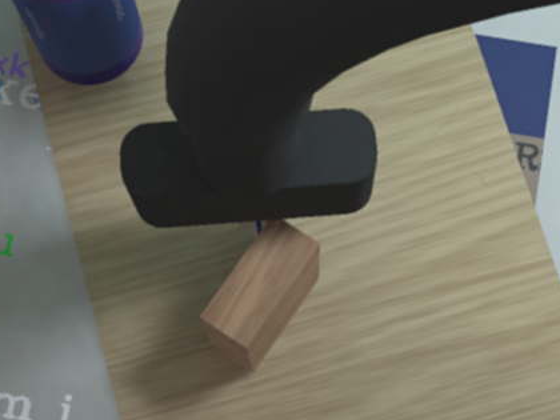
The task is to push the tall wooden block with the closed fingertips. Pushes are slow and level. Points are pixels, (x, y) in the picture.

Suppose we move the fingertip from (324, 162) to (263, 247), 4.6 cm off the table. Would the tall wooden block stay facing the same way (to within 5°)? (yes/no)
no
